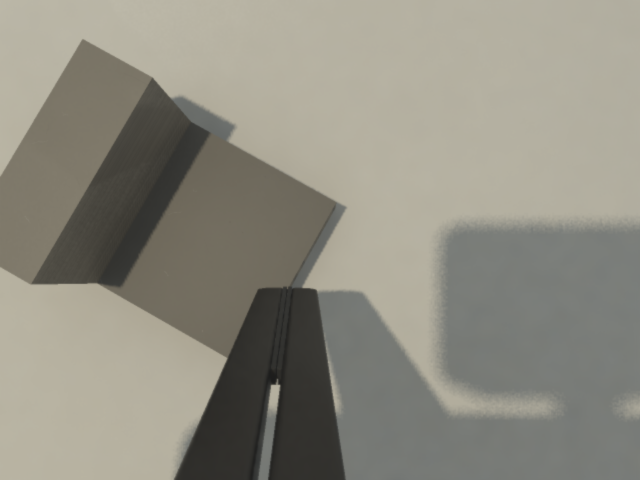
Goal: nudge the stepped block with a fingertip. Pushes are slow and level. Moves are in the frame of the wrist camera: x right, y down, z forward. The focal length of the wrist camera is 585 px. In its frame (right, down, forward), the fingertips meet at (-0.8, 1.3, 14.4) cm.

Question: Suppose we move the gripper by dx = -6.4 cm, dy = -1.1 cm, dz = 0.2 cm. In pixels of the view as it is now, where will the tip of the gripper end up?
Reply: (31, 247)

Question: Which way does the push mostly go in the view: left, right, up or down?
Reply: left

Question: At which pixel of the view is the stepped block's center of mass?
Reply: (150, 206)

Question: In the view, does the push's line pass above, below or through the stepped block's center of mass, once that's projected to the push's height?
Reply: Below it

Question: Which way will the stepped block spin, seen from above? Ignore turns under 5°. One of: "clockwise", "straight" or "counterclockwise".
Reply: clockwise
